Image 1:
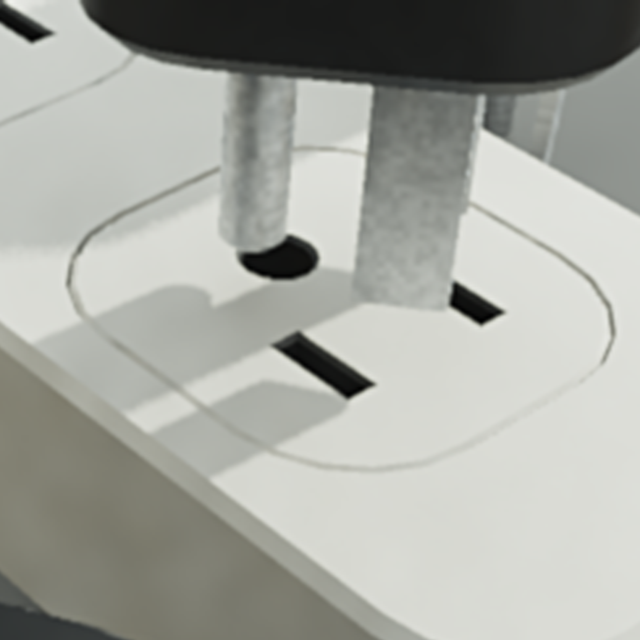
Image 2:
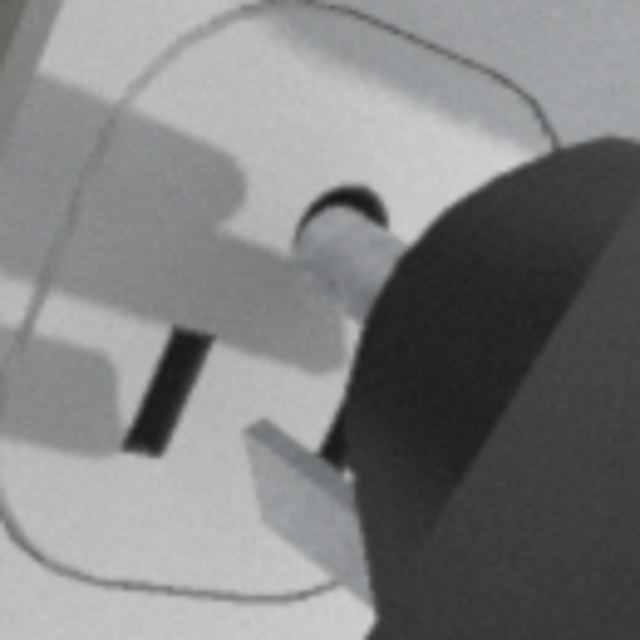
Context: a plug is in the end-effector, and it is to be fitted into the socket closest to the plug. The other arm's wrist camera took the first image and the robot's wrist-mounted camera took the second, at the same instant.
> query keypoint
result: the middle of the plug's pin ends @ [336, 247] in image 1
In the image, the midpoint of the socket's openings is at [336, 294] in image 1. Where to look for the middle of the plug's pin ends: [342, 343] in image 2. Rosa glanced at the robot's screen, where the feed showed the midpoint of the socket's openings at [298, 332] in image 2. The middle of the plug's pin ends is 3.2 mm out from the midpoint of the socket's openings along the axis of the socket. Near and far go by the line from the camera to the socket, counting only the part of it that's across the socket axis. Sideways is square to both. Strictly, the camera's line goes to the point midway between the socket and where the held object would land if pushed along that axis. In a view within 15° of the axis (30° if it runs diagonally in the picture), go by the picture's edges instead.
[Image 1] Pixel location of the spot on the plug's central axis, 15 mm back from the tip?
[356, 38]
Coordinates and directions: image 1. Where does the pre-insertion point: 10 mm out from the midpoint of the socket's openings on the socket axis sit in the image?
[355, 168]
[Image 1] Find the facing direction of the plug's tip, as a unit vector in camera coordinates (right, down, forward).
[0.04, 0.72, 0.69]
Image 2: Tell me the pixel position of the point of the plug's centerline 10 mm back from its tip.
[454, 419]
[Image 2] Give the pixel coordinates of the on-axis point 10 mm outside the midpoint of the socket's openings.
[398, 417]
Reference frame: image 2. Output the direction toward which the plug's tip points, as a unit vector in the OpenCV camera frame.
[-0.68, -0.48, 0.56]
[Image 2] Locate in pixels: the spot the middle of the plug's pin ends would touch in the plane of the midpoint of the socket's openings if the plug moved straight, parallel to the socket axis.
[311, 317]
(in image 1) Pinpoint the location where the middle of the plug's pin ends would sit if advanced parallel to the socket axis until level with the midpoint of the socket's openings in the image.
[330, 285]
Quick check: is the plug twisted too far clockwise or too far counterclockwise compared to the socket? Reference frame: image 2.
counterclockwise
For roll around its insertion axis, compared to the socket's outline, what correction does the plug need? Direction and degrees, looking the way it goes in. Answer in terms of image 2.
Clockwise 36°
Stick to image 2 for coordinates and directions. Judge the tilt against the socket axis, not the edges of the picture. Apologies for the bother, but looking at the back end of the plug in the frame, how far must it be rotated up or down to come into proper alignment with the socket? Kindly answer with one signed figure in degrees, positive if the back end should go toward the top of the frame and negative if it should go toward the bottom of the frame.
-4°
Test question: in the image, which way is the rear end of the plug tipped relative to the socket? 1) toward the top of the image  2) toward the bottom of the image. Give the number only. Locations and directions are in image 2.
1
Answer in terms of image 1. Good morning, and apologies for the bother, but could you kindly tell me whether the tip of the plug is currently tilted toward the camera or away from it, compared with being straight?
Toward
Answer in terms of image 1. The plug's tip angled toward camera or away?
toward
